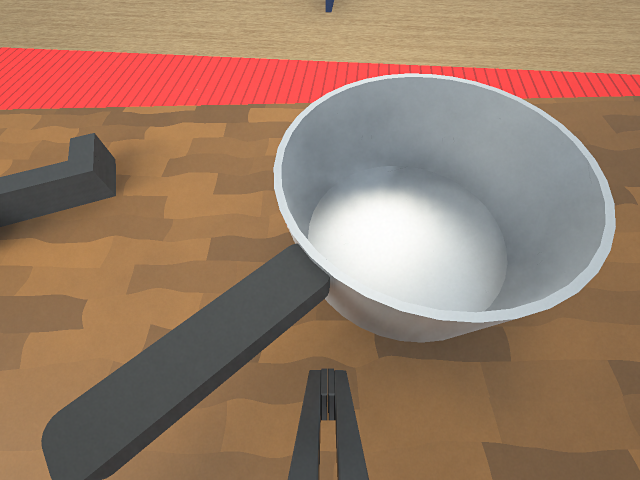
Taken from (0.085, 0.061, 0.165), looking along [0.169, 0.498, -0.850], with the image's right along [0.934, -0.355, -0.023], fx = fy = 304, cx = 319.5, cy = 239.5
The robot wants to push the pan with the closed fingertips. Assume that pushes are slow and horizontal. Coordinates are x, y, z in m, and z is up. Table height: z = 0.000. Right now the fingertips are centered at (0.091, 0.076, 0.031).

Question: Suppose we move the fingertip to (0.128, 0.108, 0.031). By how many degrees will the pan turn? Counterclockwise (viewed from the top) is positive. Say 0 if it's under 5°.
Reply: 0
